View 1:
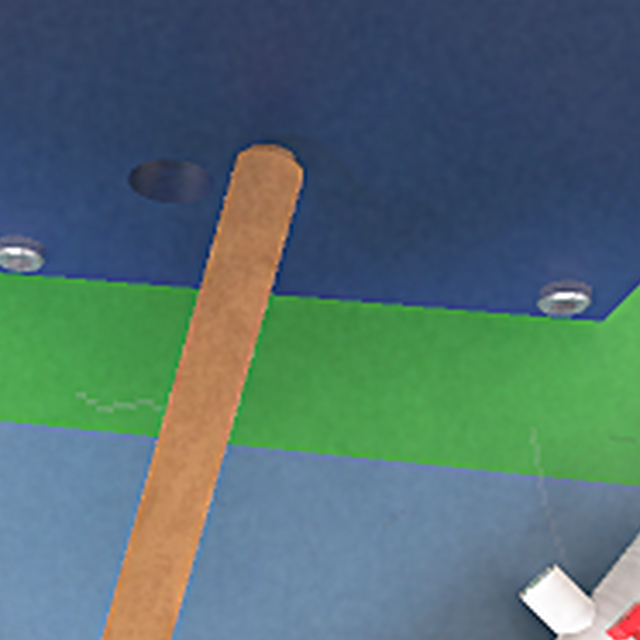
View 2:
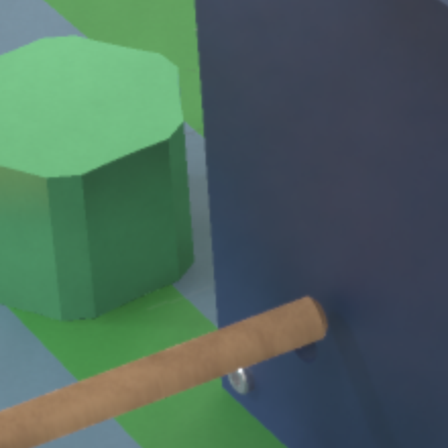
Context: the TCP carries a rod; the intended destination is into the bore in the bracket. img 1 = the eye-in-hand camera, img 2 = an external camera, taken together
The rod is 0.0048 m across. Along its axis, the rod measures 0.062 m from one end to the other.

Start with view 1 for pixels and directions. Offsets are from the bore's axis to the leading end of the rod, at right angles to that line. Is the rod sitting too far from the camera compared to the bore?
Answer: No
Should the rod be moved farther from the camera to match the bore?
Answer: Yes
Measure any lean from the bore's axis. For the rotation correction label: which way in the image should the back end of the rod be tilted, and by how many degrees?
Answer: Right, 11°
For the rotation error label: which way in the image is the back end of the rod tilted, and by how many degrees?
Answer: Left, 11°
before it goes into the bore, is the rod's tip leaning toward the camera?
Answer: yes
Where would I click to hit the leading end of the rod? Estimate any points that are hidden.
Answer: (273, 155)
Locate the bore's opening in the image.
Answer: (171, 182)
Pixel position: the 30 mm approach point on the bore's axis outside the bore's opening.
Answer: (138, 574)
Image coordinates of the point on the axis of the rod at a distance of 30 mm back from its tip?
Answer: (154, 573)
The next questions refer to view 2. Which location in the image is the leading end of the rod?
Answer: (321, 315)
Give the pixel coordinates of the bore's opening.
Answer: (299, 335)
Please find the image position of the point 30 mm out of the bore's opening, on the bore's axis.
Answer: (66, 440)
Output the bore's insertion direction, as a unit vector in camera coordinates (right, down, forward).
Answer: [0.84, -0.32, 0.45]
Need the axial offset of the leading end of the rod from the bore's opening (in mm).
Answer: 1 mm
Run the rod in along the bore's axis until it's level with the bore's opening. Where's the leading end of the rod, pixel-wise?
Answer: (332, 310)
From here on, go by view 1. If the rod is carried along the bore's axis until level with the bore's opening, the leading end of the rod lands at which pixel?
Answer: (275, 135)
